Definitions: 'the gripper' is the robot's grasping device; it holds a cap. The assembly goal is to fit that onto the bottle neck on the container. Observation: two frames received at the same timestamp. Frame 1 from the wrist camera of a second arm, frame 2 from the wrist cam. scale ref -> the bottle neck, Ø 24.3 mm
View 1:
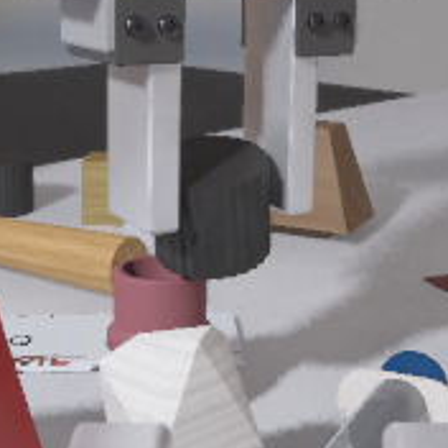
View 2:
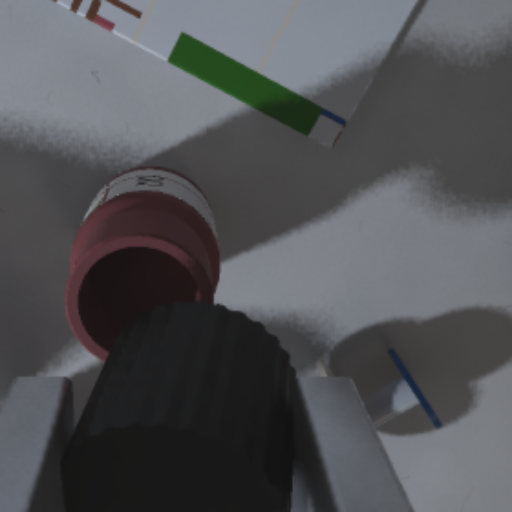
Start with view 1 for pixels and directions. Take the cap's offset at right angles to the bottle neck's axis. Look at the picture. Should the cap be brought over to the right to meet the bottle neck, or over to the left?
left
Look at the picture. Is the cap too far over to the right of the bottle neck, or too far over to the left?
right
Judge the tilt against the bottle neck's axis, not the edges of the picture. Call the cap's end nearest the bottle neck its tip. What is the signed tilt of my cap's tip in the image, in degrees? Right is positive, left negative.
3.7°
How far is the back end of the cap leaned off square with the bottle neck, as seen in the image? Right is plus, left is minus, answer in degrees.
-3.7°
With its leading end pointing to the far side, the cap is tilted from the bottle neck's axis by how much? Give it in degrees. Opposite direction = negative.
15.4
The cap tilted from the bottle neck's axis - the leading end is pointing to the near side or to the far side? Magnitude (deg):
15.4° to the far side
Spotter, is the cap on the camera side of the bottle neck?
Yes
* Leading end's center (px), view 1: x=213, y=248
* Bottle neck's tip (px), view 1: x=160, y=267
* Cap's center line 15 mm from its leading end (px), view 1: x=210, y=196
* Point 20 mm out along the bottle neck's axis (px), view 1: x=160, y=192
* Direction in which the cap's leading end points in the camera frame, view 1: [0.02, 0.89, 0.46]
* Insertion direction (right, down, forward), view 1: [-0.03, 0.98, 0.20]
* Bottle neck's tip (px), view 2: x=139, y=304
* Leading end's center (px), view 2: x=201, y=379
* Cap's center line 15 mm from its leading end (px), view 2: x=183, y=452
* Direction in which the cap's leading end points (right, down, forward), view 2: [0.19, -0.46, 0.87]
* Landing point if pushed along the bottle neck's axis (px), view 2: x=200, y=359
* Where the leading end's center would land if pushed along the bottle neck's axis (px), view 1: x=212, y=272
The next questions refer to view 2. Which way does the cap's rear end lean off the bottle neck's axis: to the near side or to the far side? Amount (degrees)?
12.1° to the far side
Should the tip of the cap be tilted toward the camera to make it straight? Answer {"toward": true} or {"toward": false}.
{"toward": false}
